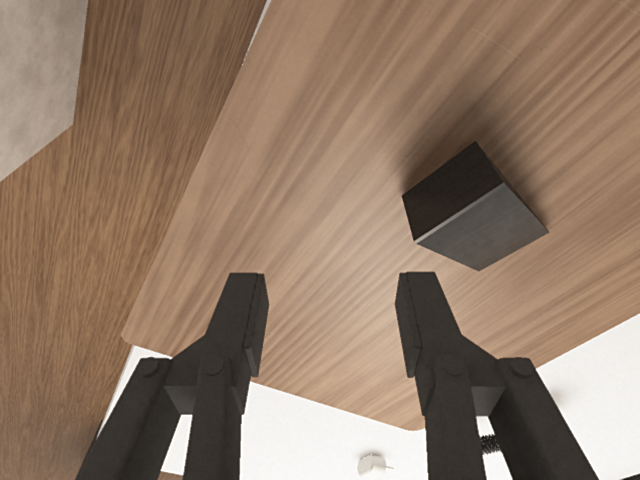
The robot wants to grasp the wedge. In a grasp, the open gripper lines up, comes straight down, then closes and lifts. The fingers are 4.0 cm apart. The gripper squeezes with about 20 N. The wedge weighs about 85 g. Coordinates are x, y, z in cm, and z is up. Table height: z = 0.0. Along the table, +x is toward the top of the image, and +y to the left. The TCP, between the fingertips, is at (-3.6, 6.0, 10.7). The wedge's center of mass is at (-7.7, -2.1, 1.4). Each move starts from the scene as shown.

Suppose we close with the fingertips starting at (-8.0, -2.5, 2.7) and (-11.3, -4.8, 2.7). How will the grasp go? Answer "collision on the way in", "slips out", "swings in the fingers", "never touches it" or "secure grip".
collision on the way in

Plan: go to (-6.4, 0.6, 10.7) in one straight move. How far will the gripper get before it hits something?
All the way

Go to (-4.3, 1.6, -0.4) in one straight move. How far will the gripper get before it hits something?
About 9.1 cm

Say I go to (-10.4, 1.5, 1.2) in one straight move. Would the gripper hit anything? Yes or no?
Yes
